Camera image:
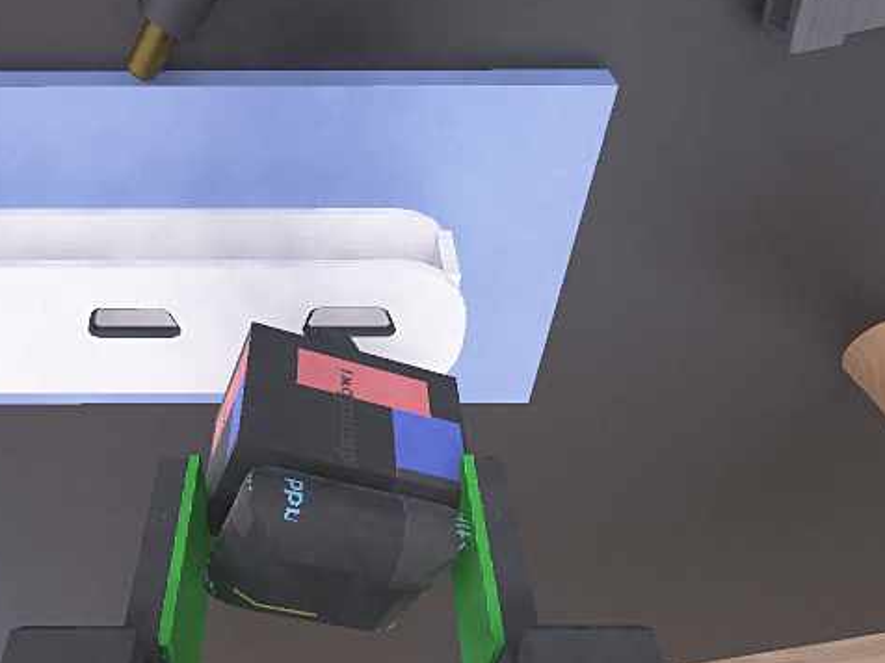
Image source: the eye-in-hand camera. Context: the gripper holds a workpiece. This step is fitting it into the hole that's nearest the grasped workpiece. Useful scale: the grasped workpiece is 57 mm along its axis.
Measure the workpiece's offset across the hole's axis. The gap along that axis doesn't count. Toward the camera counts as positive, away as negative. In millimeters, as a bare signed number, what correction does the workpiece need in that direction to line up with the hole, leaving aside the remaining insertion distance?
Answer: 2
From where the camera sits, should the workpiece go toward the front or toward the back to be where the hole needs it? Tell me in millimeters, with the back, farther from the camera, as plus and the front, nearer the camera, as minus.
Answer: -2 mm
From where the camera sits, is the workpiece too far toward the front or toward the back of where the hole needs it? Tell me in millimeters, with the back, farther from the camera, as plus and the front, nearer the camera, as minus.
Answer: +2 mm
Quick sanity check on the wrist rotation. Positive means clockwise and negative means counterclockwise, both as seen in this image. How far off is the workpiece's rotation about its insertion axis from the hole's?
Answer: 20.2°
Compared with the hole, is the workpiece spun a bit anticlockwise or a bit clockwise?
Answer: clockwise
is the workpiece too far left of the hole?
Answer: yes
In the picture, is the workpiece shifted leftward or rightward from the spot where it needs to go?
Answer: It's shifted leftward.
